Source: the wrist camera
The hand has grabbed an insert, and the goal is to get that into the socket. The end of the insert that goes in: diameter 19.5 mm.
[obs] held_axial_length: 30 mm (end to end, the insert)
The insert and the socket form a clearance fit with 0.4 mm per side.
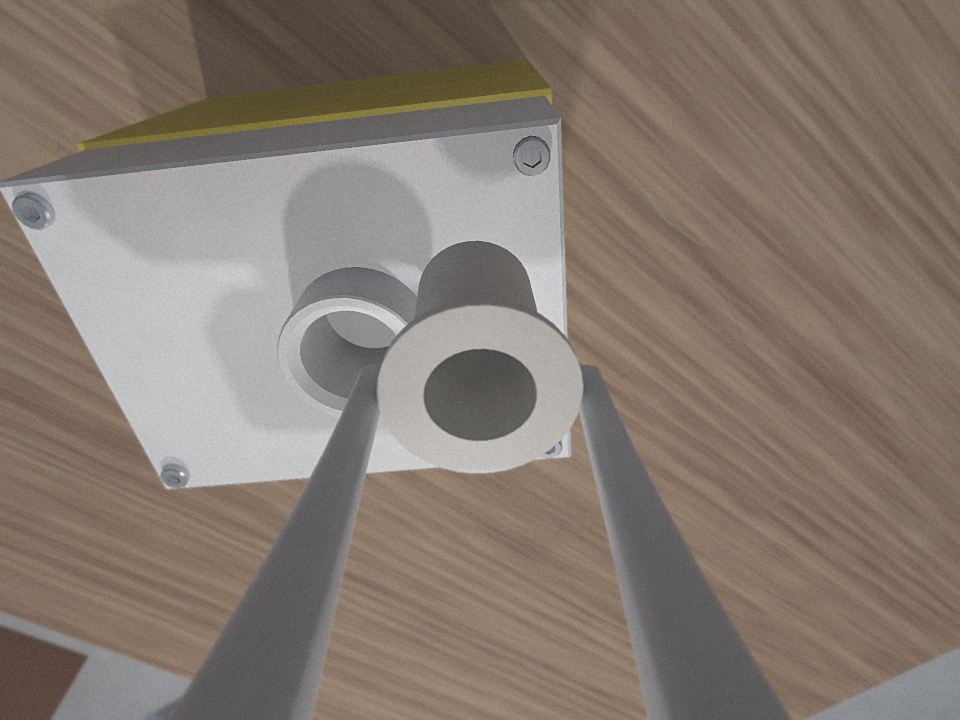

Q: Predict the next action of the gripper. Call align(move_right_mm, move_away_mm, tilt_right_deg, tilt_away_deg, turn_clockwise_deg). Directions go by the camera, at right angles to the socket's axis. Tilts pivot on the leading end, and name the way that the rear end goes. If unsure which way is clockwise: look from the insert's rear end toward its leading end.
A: align(-19.3, 21.1, -2, 0, 0)
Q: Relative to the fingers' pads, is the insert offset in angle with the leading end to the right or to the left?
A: left
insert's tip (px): [474, 294]
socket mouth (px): [350, 362]
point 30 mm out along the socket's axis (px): [311, 471]
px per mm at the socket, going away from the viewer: 4.3
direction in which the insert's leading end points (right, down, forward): [-0.03, -0.53, 0.84]
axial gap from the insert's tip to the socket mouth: 2.7 mm
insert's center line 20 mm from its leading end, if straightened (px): [473, 355]
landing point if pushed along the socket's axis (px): [474, 287]
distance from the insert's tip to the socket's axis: 28.6 mm
